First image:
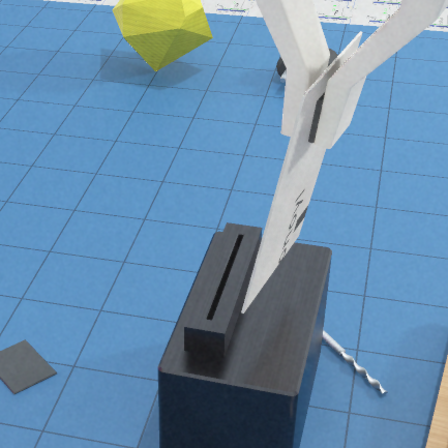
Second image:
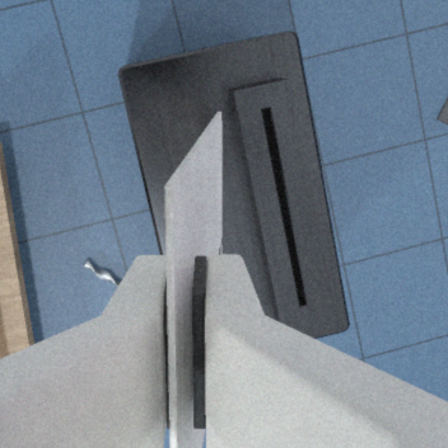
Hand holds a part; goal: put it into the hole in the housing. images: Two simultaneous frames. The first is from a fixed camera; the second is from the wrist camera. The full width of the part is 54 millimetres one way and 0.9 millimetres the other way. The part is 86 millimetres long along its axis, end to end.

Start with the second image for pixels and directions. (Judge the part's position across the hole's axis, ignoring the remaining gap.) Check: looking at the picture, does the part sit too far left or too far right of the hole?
Too far left
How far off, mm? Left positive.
18.1 mm
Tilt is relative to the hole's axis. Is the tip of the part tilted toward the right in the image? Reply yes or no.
yes
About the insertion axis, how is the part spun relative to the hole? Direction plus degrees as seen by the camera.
CW 11°
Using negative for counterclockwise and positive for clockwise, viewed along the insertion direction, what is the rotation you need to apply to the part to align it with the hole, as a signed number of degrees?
-11°
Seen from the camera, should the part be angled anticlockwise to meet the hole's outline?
Yes
